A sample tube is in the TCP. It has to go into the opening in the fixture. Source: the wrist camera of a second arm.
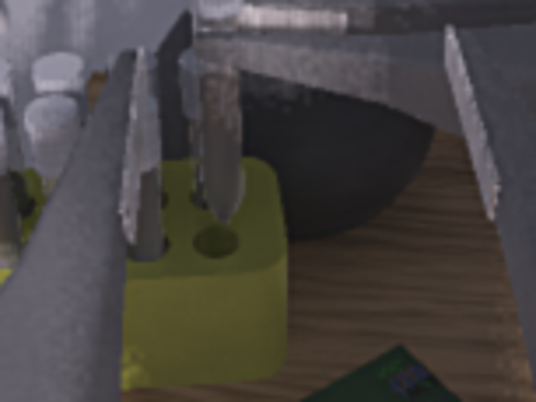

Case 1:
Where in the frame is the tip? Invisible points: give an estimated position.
(224, 221)
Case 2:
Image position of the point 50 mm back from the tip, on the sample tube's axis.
(216, 39)
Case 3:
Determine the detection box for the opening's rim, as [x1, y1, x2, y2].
[192, 225, 240, 258]
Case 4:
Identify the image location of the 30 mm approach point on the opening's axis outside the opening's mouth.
(210, 139)
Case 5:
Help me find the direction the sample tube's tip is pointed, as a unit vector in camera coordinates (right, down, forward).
[-0.03, 0.83, 0.56]
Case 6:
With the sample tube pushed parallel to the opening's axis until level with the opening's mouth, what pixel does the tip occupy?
(225, 228)
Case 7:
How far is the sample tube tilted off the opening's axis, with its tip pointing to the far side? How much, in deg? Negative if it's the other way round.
0
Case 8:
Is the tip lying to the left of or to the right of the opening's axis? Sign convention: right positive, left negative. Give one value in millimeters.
+2
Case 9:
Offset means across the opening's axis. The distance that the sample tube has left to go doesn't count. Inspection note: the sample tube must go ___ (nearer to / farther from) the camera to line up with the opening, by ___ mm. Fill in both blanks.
Nearer to, 5 mm
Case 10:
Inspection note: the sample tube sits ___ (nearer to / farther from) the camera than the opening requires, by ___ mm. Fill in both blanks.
Farther from, 5 mm
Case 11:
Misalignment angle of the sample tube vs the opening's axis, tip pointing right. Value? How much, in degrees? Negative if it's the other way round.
0
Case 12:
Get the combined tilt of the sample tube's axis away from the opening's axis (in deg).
0°
